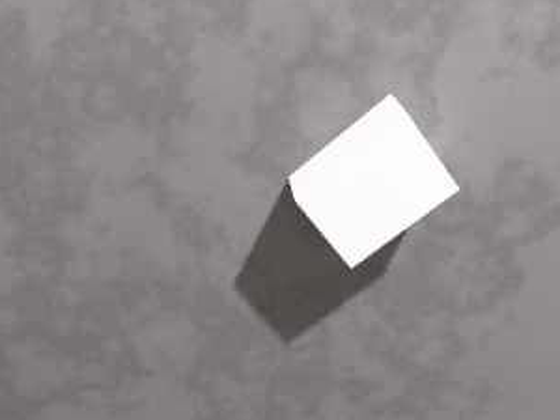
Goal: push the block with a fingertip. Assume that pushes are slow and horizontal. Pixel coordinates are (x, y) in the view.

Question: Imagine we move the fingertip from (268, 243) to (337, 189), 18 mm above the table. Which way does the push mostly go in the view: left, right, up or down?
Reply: right

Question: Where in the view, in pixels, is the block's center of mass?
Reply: (370, 182)

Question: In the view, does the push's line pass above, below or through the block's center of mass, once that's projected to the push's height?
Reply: Above it

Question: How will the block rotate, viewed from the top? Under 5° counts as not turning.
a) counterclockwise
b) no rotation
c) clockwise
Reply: c
